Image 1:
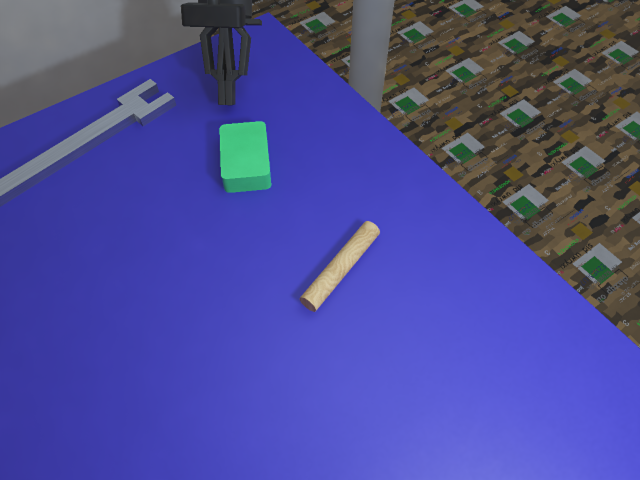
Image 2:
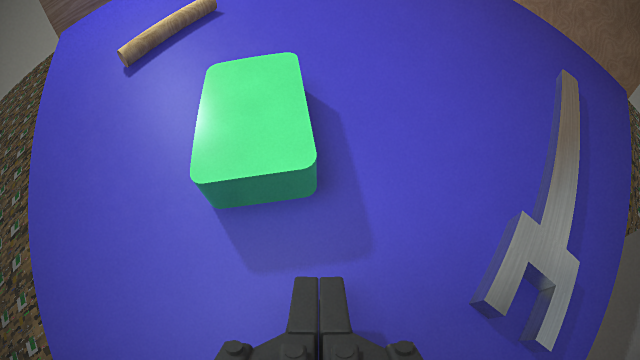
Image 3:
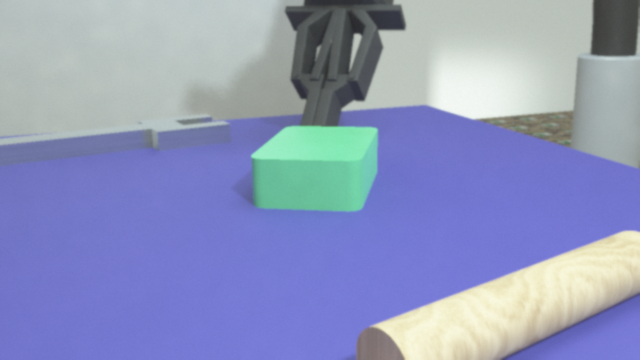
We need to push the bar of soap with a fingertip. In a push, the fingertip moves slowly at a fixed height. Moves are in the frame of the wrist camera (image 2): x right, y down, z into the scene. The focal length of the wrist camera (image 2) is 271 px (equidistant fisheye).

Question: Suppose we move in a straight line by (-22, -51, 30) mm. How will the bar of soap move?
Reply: It slides along with almost no turn.

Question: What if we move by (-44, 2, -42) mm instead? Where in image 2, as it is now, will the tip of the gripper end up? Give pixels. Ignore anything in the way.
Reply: (163, 356)

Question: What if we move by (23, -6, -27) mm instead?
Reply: (394, 320)
